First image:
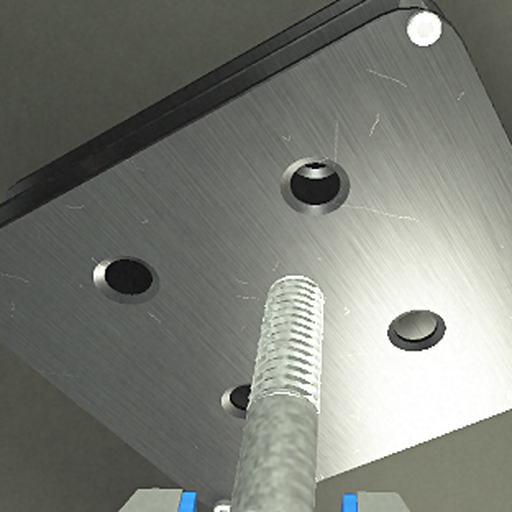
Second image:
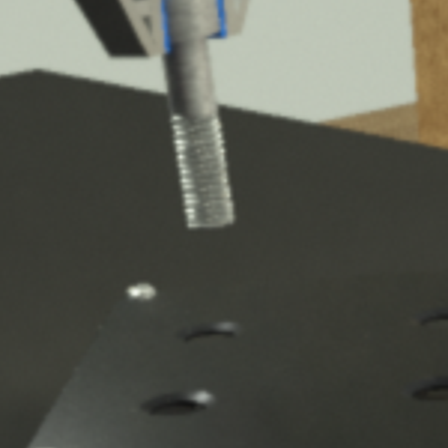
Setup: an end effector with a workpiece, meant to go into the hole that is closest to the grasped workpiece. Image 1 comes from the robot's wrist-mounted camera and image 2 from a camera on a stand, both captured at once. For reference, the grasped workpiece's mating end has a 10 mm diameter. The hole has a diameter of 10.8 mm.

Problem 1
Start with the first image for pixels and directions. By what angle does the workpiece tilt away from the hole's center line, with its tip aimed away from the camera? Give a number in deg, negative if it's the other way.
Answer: 2

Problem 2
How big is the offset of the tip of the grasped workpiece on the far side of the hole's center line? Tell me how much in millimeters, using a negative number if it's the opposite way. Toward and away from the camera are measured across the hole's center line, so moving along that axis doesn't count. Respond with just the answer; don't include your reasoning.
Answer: 6

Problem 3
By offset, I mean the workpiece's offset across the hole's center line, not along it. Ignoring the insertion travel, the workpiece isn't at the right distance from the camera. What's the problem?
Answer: It's too far from the camera.

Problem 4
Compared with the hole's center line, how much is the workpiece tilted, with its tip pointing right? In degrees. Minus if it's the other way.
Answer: 2

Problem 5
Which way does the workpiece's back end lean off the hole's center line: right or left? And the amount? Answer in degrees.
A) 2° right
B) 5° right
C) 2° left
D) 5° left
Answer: C
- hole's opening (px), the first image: [315, 187]
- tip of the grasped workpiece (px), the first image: [296, 295]
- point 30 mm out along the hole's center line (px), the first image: [313, 290]
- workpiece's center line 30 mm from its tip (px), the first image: [277, 468]
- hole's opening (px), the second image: [209, 332]
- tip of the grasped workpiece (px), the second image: [211, 223]
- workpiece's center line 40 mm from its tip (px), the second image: [181, 31]
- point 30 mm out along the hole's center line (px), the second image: [195, 194]
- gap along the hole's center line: 25 mm
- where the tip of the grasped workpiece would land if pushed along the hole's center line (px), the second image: [222, 338]
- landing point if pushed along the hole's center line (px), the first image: [300, 210]

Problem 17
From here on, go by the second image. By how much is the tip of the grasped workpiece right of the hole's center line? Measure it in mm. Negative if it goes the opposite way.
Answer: 3

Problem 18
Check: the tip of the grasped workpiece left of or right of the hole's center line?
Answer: right

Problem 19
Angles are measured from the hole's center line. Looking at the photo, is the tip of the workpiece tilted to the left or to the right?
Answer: To the right.

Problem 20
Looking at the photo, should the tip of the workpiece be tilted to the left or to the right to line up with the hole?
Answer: To the left.

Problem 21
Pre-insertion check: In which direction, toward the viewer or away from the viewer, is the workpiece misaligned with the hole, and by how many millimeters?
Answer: Toward the viewer, 6 mm
